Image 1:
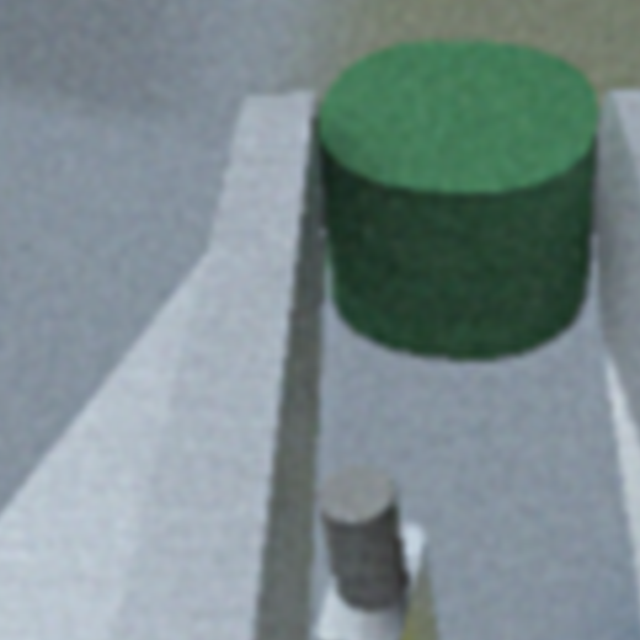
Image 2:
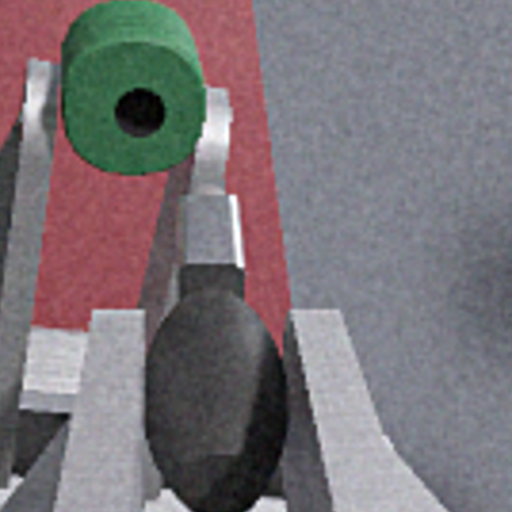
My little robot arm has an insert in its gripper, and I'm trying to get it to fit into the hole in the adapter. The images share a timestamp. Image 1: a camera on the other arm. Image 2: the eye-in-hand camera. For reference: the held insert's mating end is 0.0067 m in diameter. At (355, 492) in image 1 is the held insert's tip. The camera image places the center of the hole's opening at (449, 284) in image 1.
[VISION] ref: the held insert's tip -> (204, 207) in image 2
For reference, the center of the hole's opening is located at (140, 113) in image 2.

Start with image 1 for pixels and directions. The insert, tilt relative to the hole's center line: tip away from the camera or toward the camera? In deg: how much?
Toward, 2°
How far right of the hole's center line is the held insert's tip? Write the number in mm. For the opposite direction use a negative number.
-8.1
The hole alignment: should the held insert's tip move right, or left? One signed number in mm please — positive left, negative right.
-8.1
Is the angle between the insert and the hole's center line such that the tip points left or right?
Left
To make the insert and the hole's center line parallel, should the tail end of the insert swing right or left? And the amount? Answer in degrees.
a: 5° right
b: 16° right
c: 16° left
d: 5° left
d
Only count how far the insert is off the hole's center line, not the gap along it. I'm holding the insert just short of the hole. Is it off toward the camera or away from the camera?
It's off toward the camera.
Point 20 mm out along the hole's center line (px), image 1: (451, 467)
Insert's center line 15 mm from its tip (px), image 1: (377, 607)
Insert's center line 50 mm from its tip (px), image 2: (216, 420)
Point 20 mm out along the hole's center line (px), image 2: (148, 175)
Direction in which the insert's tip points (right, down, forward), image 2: [-0.02, -0.57, 0.82]
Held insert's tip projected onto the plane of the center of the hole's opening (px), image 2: (192, 147)
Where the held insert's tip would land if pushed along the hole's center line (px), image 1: (344, 318)
